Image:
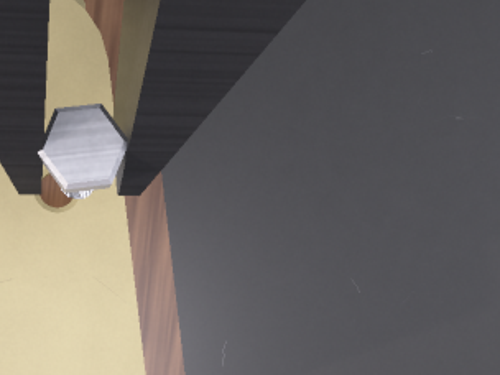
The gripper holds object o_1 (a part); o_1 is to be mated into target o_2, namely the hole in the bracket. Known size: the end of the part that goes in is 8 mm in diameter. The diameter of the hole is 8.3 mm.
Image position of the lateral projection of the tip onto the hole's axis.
[59, 183]
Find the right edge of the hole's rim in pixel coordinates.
[75, 189]
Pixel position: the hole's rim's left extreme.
[38, 188]
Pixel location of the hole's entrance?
[57, 189]
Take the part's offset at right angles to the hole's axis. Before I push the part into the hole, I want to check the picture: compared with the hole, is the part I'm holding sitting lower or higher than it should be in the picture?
higher
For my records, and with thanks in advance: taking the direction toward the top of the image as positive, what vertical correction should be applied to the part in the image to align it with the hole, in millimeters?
-0.6 mm
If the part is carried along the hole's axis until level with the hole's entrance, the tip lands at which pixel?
[74, 186]
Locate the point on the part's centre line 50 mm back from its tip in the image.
[82, 150]
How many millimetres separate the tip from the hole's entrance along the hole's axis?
Hard to tell from nearly end-on: probably 7 to 28 mm. A look from the side would help.
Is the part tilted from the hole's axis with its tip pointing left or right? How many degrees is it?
Right, 2.8 degrees
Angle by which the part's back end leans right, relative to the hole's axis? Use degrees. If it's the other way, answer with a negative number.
-2.8
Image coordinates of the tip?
[77, 181]
